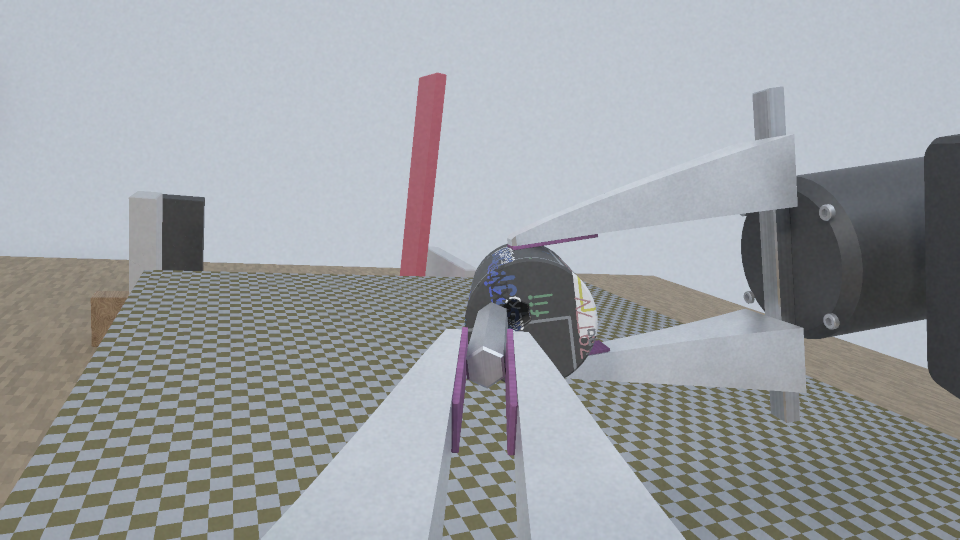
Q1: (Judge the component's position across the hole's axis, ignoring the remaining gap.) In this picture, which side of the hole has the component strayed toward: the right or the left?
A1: It has strayed toward the left.

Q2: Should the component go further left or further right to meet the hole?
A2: right

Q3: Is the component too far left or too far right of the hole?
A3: left

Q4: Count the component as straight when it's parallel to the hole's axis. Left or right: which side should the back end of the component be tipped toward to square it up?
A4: Right
